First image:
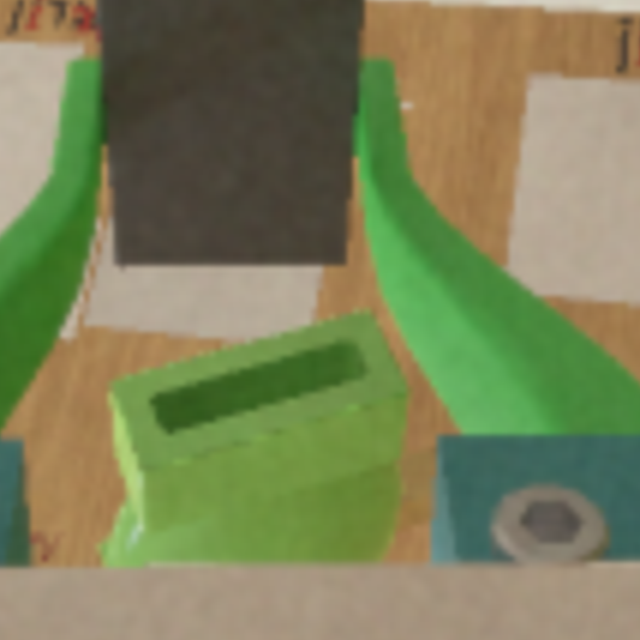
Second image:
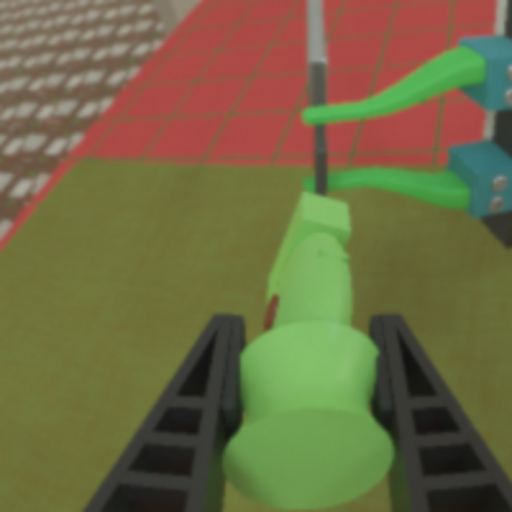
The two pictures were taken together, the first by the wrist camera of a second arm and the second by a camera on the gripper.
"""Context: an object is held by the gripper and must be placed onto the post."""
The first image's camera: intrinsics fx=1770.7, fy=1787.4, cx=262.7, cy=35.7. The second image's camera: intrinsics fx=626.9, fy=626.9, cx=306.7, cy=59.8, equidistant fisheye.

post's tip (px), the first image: (231, 257)
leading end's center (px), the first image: (260, 385)
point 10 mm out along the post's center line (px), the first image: (231, 328)
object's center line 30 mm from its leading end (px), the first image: (257, 547)
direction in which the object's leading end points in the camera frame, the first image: [0.01, -0.72, -0.70]
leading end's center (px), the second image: (307, 243)
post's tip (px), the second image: (321, 181)
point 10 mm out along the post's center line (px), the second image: (322, 201)
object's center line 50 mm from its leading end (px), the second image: (306, 406)
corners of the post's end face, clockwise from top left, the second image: (317, 150), (326, 150), (325, 210), (316, 211)
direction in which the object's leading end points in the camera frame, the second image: [0.00, -0.33, 0.94]
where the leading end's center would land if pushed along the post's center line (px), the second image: (307, 190)
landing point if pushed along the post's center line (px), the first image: (263, 222)
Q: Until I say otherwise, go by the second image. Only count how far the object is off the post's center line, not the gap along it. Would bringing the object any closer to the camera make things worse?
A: No
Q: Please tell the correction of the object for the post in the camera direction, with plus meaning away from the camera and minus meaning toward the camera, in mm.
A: -2.8 mm
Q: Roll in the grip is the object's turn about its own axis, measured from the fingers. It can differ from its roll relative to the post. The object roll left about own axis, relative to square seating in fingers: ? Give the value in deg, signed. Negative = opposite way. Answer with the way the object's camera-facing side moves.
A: -18
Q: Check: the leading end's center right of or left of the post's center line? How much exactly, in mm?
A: left, 3.9 mm
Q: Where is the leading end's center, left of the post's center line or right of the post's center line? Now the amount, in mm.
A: left, 3.9 mm
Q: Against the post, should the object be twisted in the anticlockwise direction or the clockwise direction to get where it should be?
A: anticlockwise
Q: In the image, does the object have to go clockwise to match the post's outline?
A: No.
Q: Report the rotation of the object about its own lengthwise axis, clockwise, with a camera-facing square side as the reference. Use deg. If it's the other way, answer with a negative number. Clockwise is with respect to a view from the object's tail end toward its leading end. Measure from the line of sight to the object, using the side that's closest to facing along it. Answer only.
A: 18
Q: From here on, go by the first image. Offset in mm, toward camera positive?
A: -3.9 mm
